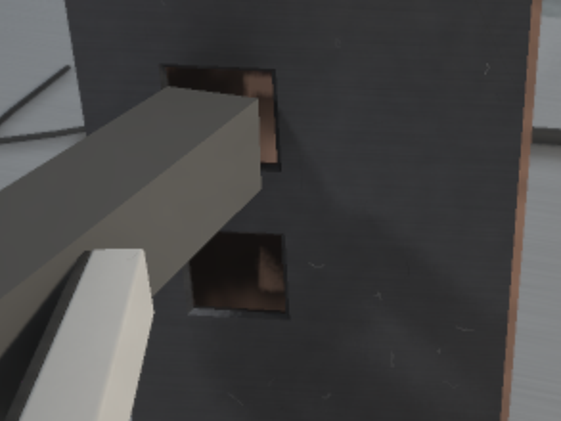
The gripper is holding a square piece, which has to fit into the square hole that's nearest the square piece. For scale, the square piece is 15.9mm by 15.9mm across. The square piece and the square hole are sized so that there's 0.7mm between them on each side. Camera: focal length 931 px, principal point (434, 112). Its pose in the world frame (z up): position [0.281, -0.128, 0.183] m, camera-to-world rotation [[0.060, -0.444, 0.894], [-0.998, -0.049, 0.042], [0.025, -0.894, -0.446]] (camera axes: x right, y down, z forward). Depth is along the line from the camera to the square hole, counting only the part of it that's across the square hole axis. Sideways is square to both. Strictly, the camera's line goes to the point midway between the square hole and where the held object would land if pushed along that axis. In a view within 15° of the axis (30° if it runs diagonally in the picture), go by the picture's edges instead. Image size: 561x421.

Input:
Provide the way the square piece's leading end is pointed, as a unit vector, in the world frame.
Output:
[0.98, -0.20, -0.09]

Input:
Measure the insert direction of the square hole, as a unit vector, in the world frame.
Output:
[1.00, 0.00, 0.00]

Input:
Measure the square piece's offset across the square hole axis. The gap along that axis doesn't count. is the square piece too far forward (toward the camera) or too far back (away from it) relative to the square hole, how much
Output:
too far back, 1.8 mm

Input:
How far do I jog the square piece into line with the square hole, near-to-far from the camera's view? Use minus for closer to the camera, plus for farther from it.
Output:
-1.8 mm

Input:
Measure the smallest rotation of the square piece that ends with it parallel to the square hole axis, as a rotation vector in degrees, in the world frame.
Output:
[0, -5, 11]

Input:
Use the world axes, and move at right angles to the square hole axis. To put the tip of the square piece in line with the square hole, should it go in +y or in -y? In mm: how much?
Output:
-y, 0.3 mm

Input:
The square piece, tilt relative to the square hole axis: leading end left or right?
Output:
right

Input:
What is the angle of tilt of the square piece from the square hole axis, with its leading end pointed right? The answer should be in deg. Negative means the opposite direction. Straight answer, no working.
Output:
12

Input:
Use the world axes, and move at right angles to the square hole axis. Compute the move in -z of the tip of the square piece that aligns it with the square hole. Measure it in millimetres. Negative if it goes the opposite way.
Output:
-2.0
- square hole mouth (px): (221, 119)
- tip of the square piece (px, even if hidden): (217, 136)
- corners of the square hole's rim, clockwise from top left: (164, 68), (270, 74), (276, 167), (174, 162)
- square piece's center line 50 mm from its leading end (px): (15, 295)
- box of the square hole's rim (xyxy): [164, 68, 276, 167]
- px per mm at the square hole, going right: 6.2
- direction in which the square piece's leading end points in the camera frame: [0.25, -0.34, 0.90]
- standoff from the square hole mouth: 2.2 mm
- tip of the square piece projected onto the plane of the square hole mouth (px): (220, 129)
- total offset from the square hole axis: 2.0 mm
